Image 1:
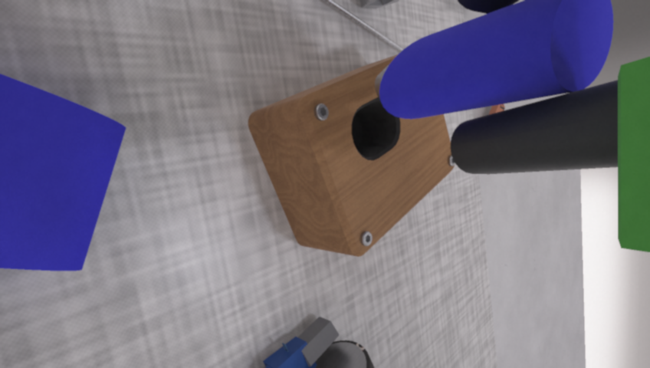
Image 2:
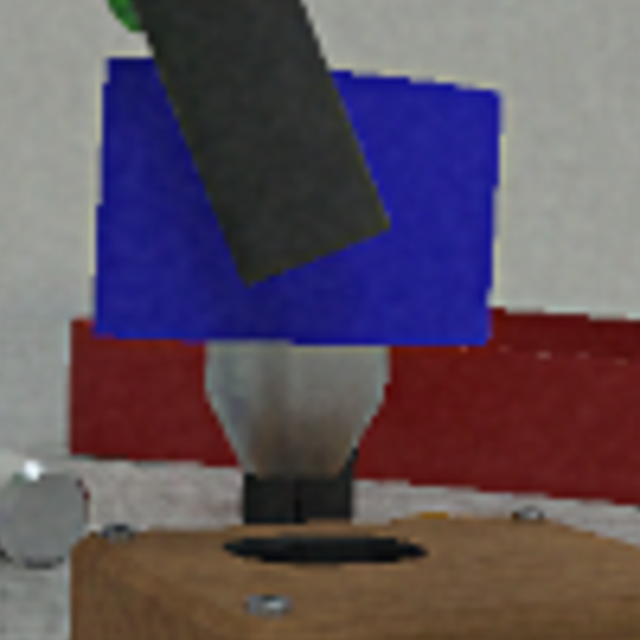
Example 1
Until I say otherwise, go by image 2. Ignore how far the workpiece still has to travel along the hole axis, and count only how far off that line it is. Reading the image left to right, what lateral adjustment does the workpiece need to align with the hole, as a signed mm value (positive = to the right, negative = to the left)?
+4.6 mm
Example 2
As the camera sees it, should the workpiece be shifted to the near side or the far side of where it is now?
the near side
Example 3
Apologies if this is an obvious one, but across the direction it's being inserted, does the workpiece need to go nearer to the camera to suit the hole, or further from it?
nearer
